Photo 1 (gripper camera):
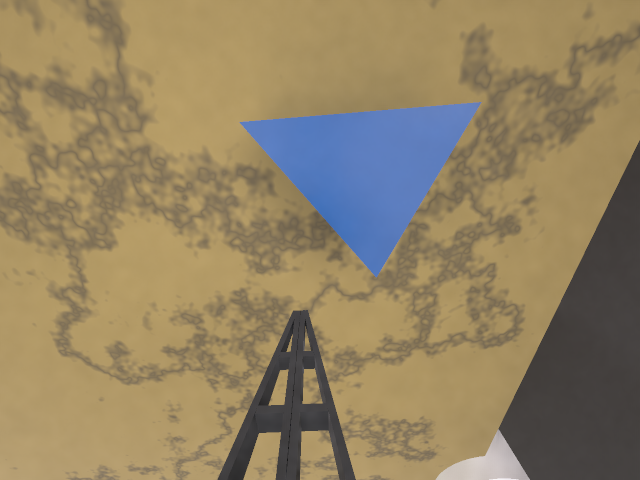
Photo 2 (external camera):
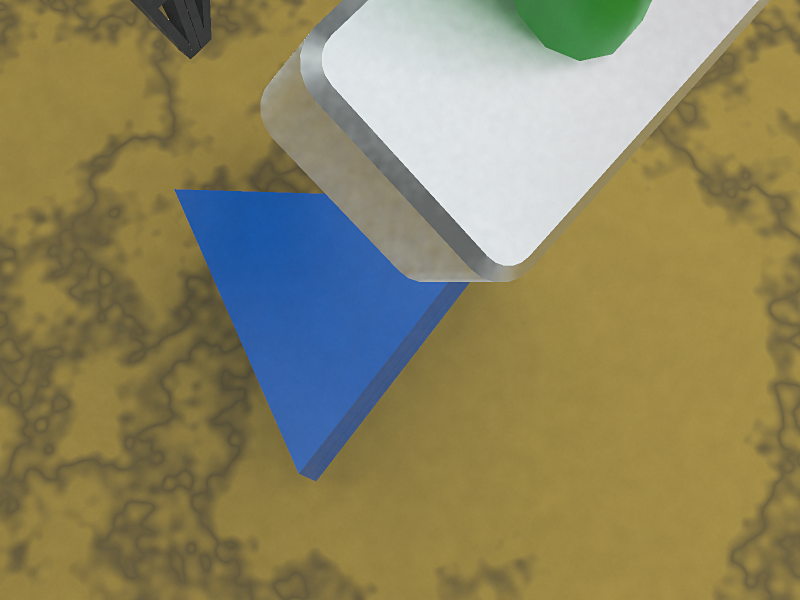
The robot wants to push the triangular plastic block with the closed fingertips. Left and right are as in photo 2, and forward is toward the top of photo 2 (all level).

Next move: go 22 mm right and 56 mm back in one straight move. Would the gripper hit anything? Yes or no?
Yes
